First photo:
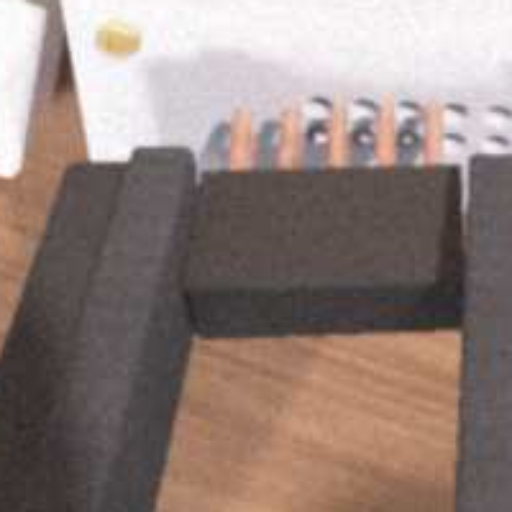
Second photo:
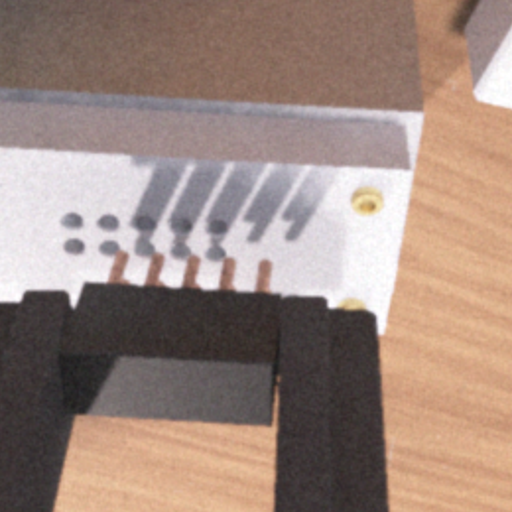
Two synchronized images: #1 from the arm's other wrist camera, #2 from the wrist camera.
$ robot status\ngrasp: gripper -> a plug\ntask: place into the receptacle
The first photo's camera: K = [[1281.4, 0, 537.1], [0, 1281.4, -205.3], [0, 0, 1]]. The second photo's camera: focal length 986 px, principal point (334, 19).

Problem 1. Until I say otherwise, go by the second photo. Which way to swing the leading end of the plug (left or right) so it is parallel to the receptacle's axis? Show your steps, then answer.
Leading end at (194, 273)
20 mm back along its center line: (168, 382)
If it were straight, that would be at (178, 395)
The difference has a component of 11.3 px left
At about 8.01 px/mm, that's 11.3 / 8.01 = 1.4 mm
Its tail end leans asin(1.4 / 20) = 4° that way, so its leading end points right
Answer: Left
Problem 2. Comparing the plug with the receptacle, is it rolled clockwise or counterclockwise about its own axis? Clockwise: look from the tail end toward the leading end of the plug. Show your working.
Across its leading end, its midline runs from (117, 269) to (271, 278)
Matched to the receptacle, that would run from (117, 266) to (271, 281)
So it's rolled about 2° counterclockwise
Answer: Counterclockwise
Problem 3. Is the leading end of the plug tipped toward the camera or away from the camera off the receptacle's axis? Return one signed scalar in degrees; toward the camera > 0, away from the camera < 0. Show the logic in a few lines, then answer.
Leading end at (194, 273)
20 mm back along its center line: (168, 382)
If it were straight, that would be at (178, 395)
The difference has a component of 10.2 px toward the camera
At about 5.02 px/mm, that's 10.2 / 5.02 = 2.0 mm
Its tail end leans asin(2.0 / 20) = 6° that way, so its leading end points away from the camera
Answer: -6
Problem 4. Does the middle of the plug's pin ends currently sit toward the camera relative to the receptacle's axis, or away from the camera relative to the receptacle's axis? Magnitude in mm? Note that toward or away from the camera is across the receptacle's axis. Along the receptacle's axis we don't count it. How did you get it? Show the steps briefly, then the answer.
The second photo: leading end at (194, 273), receptacle at (145, 237)
The first photo: leading end at (340, 122), receptacle at (407, 126)
Let g be the gap along the axis, d the offset away from the second photo's camera, and s the offset to the right in the second photo
s ≈ 7.7 mm
In the second photo it looks 3.8 mm out along the axis: 0.73 g + 0.69 d - 0.02 s = 3.8
In the first photo it looks 0.1 mm out along the axis: 0.78 g - 0.63 d - 0.06 s = 0.1
Solving: g = 2.9 mm, d = 2.7 mm
Answer: 2.7 mm away
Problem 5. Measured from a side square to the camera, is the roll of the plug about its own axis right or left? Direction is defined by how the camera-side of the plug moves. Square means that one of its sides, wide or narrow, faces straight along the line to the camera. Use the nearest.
Left
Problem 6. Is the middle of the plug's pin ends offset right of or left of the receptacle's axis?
Right
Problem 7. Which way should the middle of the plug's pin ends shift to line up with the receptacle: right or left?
Left
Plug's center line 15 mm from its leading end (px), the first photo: (332, 251)
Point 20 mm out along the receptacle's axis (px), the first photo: (393, 284)
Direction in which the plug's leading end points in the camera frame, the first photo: [-0.06, -0.68, 0.73]
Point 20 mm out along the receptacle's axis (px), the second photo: (122, 354)
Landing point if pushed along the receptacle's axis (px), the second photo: (196, 258)
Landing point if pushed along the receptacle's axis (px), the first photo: (343, 101)
